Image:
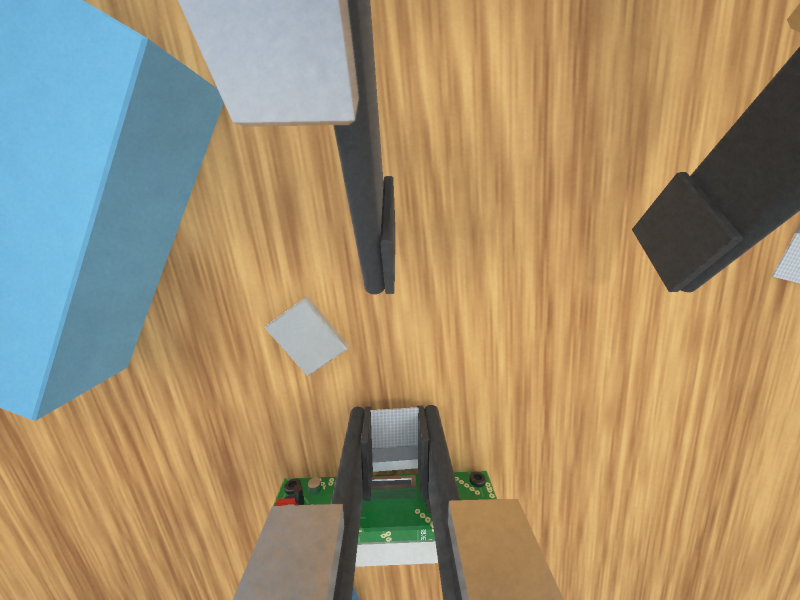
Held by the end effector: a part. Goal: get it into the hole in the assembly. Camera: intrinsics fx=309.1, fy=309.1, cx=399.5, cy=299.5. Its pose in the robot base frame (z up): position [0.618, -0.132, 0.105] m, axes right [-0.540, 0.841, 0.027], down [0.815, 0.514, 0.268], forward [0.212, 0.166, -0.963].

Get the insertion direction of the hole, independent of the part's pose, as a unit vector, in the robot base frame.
[0.83, 0.56, 0.00]
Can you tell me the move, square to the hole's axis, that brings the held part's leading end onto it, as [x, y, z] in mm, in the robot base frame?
[1.7, -2.6, -0.2]
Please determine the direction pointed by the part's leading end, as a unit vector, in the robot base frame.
[0.84, 0.55, 0.03]
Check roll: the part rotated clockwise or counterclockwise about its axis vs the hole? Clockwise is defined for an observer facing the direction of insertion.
counterclockwise
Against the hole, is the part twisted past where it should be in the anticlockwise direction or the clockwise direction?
anticlockwise
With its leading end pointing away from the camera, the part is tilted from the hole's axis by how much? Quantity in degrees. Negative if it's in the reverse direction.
-1.4
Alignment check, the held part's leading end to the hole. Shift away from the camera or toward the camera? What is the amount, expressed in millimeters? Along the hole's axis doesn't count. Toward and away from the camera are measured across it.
away, 0.3 mm
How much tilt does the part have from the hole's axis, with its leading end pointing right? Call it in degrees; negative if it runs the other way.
-0.7
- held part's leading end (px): (395, 468)
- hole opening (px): (387, 482)
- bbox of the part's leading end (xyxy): [372, 465, 418, 471]
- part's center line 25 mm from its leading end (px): (394, 410)
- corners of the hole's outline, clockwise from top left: (364, 480), (411, 479), (411, 483), (363, 485)
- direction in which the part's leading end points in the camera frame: [0.01, 0.97, 0.24]
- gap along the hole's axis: 6.3 mm
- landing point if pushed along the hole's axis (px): (395, 482)
